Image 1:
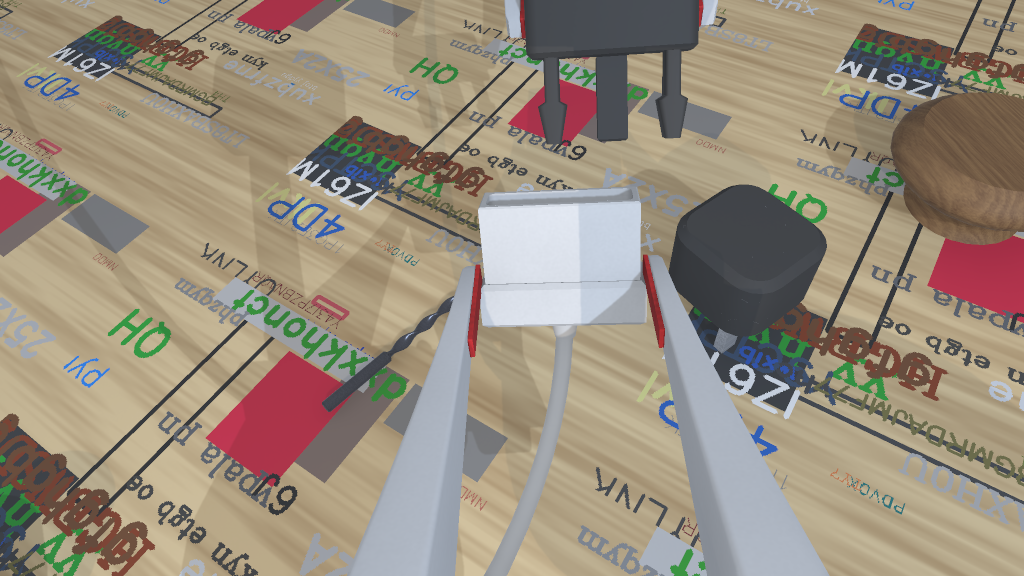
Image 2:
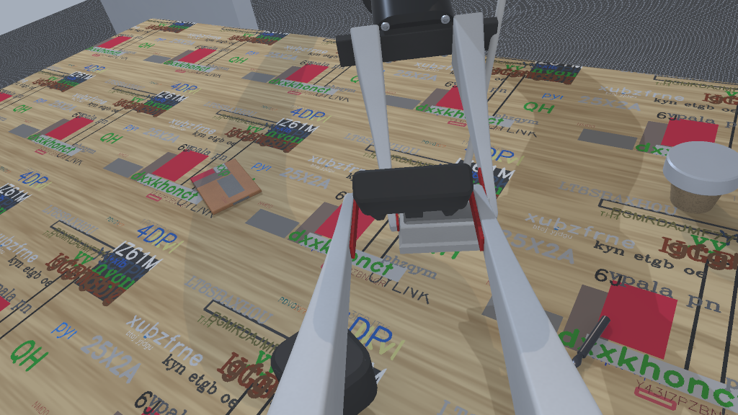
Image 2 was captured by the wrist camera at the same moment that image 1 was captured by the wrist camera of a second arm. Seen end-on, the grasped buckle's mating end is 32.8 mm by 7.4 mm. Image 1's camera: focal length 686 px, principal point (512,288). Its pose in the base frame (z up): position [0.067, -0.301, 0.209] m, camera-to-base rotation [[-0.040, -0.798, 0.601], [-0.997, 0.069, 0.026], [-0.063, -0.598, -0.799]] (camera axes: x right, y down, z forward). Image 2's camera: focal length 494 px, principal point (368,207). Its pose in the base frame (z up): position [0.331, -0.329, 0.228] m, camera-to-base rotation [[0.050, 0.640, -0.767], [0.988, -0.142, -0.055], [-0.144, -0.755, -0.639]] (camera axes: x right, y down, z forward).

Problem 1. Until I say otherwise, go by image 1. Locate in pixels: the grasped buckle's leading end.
(612,140)
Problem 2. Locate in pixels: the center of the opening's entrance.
(558,196)
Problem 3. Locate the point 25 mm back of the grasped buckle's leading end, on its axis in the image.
(610,22)
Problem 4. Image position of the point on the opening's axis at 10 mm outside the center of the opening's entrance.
(557,154)
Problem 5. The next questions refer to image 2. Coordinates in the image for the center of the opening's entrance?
(444,213)
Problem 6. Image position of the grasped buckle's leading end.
(413,208)
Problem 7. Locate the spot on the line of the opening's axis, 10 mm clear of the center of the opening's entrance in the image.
(445,203)
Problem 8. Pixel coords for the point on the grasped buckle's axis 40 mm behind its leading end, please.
(412,183)
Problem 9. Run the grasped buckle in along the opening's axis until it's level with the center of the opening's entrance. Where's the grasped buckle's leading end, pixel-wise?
(414,219)
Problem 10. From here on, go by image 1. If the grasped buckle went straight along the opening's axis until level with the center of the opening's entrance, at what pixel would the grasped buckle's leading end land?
(612,191)
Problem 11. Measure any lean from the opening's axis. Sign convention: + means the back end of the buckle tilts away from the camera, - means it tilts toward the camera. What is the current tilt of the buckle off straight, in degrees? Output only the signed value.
+11
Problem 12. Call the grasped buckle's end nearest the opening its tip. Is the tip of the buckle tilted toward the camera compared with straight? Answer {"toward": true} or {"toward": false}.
{"toward": true}
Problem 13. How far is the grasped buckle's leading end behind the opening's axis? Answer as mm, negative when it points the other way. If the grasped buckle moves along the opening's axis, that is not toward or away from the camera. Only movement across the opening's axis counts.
2
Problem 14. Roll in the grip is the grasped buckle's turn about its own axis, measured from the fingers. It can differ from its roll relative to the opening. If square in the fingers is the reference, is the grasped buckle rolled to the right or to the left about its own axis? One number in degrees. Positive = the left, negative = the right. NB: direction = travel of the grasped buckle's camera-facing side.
0
